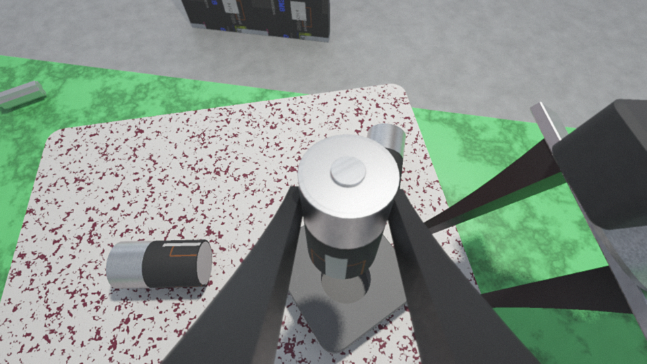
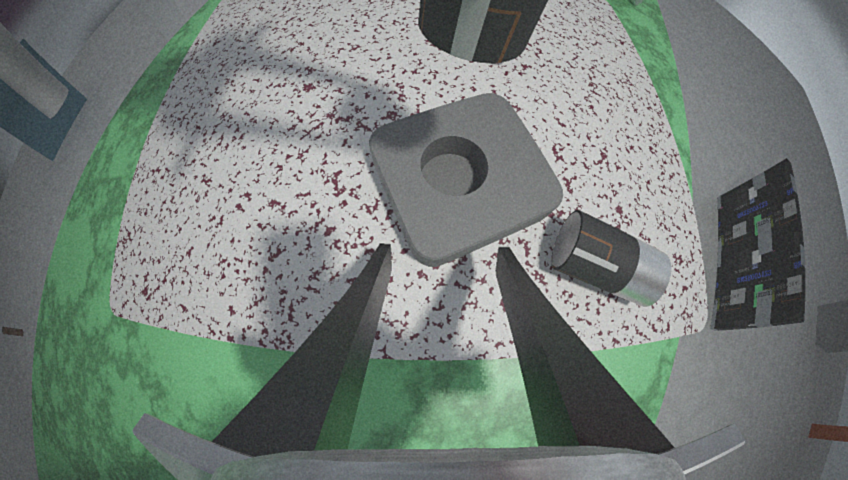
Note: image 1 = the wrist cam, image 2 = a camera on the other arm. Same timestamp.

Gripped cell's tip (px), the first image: (342, 245)
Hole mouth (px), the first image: (345, 277)
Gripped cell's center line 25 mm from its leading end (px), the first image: (344, 221)
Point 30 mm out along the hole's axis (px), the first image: (347, 265)
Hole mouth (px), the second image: (454, 164)
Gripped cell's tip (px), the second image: (473, 27)
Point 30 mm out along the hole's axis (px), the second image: (462, 130)
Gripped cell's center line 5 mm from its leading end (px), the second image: (477, 14)
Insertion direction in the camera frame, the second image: [-0.02, 0.25, 0.97]
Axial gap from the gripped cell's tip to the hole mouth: 79.6 mm
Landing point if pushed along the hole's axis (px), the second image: (449, 155)
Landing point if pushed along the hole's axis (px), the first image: (339, 282)
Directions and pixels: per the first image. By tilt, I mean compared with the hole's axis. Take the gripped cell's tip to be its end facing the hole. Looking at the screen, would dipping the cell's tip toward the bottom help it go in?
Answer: No
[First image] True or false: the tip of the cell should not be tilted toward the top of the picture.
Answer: False
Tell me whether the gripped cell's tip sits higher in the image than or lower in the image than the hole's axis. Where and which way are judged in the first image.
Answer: Lower
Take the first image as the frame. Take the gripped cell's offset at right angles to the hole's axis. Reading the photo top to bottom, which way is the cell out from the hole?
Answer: Toward the bottom
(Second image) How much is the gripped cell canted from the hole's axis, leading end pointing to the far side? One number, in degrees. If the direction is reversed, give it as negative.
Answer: 0
